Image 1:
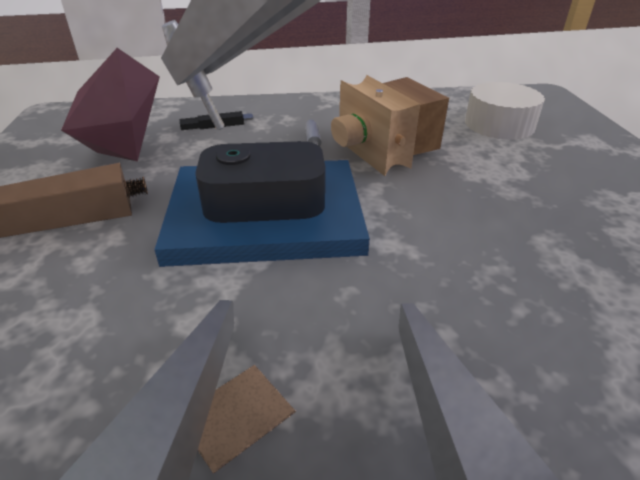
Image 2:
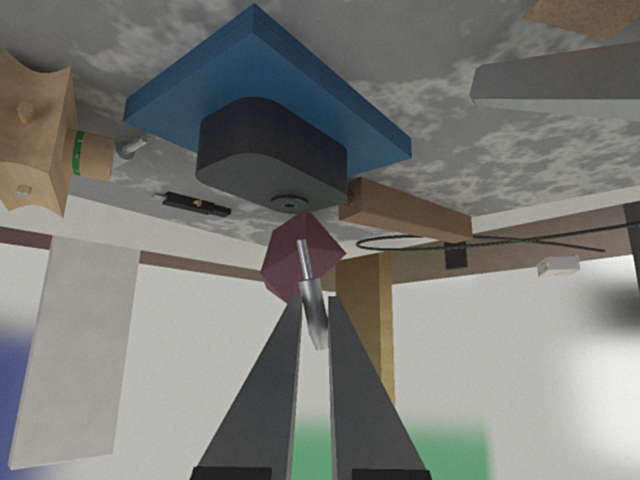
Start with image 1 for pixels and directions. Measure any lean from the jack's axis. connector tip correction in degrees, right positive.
-17.7
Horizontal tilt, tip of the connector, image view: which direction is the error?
Right
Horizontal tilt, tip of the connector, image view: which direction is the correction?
Left
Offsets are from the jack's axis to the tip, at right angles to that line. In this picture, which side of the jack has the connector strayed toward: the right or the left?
It has strayed toward the left.
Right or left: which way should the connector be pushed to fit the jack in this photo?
It should be pushed to the right.
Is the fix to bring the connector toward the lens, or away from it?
Away from the lens, 3.7 mm.
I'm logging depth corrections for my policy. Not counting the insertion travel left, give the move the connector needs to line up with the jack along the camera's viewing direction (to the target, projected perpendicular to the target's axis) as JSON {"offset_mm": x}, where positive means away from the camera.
{"offset_mm": 3.7}
